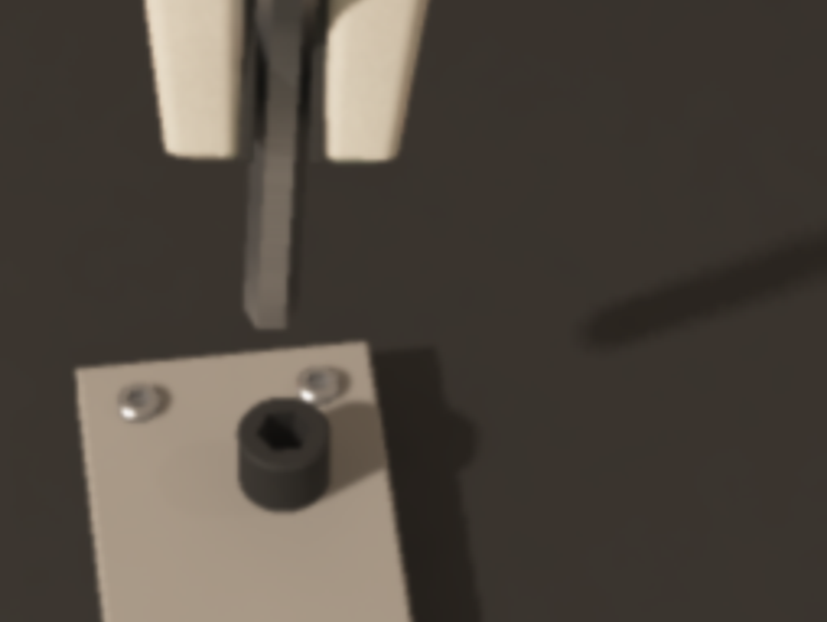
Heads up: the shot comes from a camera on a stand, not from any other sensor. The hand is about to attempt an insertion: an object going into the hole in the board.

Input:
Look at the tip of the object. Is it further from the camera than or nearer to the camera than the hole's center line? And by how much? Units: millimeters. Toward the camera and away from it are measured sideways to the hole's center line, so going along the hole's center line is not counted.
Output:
2.1 mm further

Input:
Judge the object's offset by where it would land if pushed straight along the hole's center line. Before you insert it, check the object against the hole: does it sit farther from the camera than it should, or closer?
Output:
Farther

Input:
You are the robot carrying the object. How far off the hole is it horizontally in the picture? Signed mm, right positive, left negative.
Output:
-1.0 mm

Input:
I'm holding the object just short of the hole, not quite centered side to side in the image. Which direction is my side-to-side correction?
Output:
Rightward.

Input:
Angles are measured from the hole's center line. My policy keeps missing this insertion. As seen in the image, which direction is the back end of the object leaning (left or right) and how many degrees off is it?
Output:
Right, 2 degrees

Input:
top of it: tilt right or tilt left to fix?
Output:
left

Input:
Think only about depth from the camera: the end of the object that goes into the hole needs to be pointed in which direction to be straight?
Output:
Toward the camera

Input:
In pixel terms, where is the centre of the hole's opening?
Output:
(283, 431)

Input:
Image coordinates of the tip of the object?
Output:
(270, 309)

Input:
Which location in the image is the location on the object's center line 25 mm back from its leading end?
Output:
(277, 181)

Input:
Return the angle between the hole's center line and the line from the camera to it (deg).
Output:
38

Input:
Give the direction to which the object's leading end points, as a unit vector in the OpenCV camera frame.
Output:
[-0.05, 0.45, 0.89]

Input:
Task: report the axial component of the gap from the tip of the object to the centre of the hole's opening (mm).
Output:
15.5

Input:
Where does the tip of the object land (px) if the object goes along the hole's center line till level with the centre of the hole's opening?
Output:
(272, 413)
